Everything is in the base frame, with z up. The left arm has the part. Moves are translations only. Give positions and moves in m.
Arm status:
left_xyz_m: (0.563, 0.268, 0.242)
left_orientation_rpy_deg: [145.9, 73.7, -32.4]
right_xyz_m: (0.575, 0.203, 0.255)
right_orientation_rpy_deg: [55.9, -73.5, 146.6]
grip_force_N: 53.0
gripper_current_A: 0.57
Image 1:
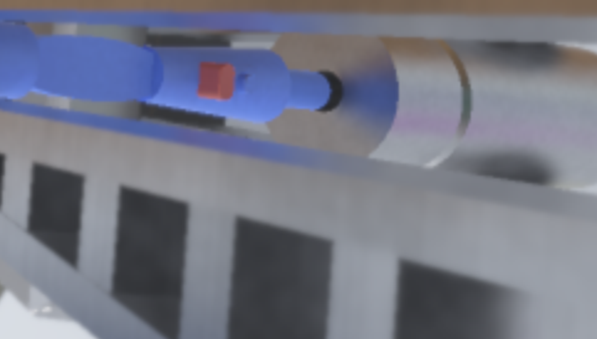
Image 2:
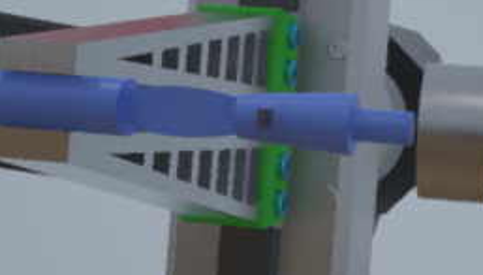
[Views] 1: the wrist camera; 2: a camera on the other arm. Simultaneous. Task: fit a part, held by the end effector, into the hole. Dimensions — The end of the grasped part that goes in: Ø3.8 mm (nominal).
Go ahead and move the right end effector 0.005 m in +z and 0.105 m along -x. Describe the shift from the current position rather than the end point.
(-0.105, 0.000, 0.005)
